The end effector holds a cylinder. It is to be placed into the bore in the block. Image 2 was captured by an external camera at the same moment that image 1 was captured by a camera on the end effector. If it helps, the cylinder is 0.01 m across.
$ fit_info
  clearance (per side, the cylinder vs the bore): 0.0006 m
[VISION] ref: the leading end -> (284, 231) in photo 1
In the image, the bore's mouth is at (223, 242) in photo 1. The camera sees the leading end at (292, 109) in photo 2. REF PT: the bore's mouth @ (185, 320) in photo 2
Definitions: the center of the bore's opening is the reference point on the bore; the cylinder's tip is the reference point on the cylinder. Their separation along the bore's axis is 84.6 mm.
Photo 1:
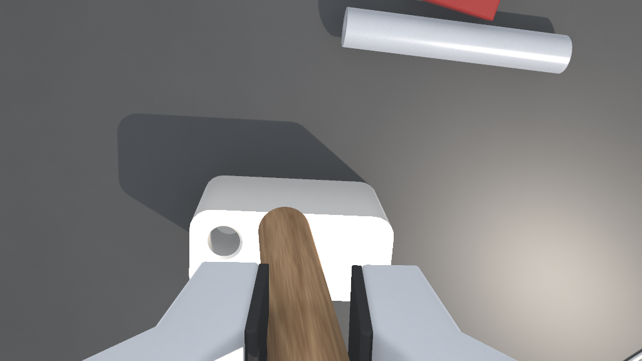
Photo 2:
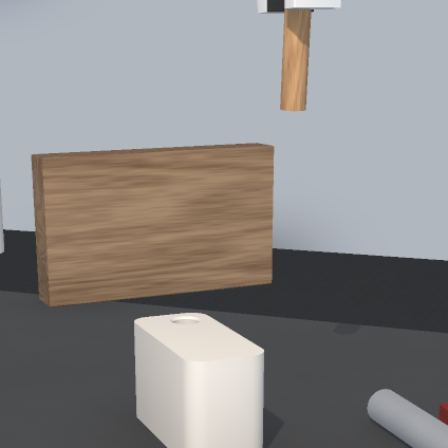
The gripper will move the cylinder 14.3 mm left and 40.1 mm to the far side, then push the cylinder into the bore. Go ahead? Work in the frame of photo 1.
No. Swing the cylinder's tail end 4° left, pivoting on its leading end. Then make that move, and push it straight in.
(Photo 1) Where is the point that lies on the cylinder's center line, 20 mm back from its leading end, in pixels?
(292, 276)
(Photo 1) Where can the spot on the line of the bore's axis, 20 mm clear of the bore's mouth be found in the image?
(217, 266)
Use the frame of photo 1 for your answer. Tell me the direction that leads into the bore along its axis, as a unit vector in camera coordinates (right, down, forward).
[-0.06, -0.29, 0.96]
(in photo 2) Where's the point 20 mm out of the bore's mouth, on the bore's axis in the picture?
(185, 272)
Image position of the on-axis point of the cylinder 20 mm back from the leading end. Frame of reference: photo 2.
(295, 55)
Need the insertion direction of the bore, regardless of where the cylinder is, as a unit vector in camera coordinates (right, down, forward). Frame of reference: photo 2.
[0.01, 0.94, 0.33]
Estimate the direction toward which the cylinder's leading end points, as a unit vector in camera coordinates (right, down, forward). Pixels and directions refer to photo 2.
[-0.02, 0.92, 0.39]
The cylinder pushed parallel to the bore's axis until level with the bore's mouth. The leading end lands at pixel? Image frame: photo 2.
(288, 321)
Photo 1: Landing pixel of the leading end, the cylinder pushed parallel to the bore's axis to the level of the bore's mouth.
(284, 136)
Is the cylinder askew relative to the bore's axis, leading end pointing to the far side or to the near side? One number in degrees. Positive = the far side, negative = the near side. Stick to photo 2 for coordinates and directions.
+4
